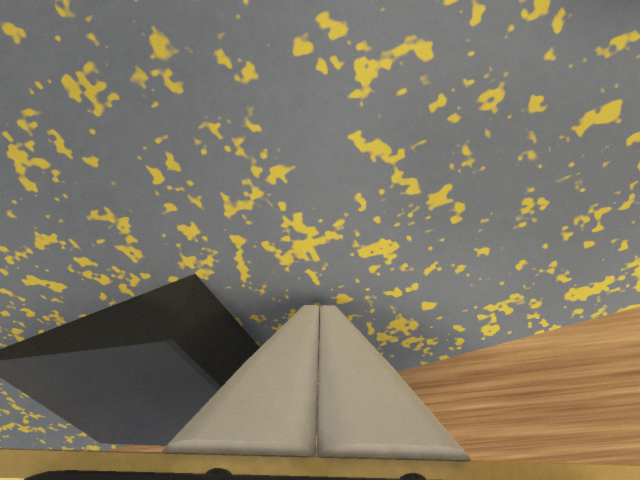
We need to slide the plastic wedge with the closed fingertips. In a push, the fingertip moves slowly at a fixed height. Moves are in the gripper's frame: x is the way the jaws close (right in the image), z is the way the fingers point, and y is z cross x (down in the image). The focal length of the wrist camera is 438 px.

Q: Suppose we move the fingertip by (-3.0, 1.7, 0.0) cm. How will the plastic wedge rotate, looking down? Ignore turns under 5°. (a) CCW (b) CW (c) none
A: c

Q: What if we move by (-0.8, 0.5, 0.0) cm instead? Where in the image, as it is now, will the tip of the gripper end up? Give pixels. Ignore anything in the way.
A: (291, 330)
